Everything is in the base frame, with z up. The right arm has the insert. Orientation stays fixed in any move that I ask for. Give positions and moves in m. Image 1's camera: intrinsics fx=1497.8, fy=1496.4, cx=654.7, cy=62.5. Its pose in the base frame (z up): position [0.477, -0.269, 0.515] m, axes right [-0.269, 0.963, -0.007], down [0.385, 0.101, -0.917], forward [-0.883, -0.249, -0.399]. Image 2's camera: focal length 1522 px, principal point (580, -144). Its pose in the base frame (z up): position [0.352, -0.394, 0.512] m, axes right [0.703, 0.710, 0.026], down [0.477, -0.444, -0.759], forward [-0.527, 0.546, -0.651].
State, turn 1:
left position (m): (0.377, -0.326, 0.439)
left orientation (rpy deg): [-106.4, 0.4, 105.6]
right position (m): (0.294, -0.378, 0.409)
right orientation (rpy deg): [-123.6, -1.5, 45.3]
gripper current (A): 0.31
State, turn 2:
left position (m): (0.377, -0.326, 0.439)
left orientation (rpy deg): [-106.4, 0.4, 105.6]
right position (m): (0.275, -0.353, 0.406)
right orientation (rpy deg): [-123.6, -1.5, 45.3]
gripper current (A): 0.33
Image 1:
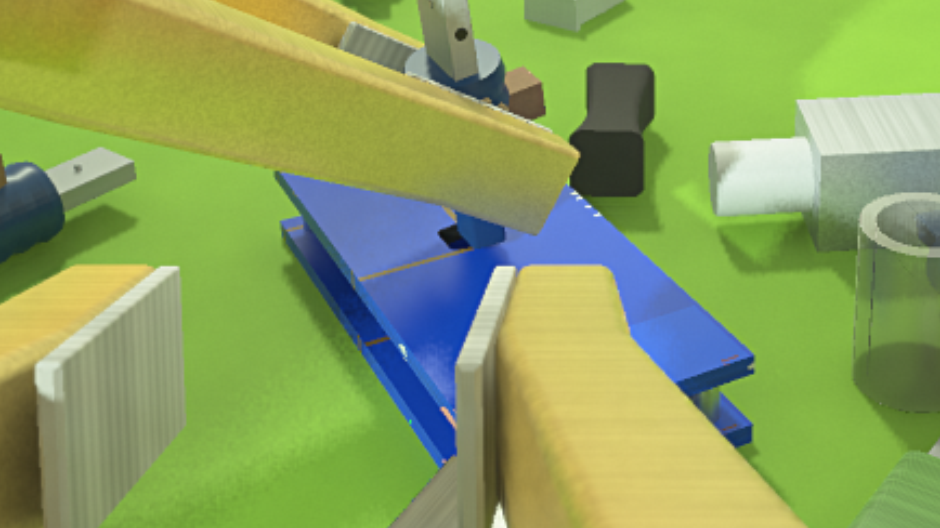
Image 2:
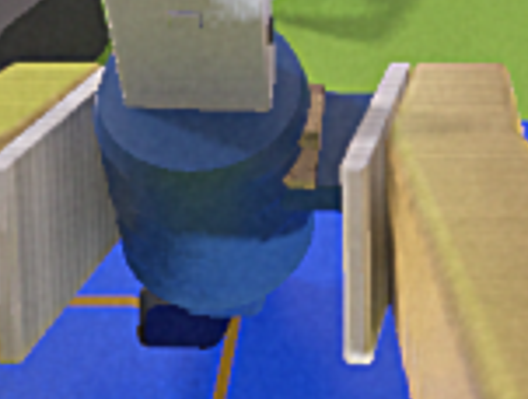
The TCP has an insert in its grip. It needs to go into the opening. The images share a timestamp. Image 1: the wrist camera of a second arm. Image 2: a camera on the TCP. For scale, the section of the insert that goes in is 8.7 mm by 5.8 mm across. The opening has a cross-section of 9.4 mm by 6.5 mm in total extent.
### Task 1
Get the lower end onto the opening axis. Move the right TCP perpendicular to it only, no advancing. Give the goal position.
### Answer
(0.274, -0.357, 0.406)

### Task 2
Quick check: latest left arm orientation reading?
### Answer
[-106.4, 0.4, 105.6]
